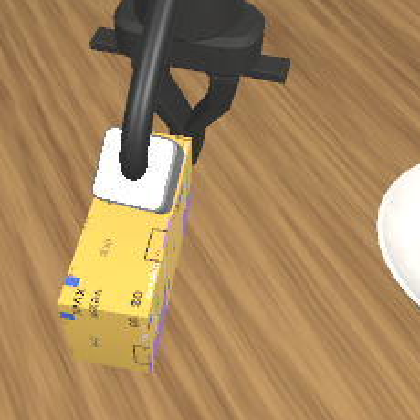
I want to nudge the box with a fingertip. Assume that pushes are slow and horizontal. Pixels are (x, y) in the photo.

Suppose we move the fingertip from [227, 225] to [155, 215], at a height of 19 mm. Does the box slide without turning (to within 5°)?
No.
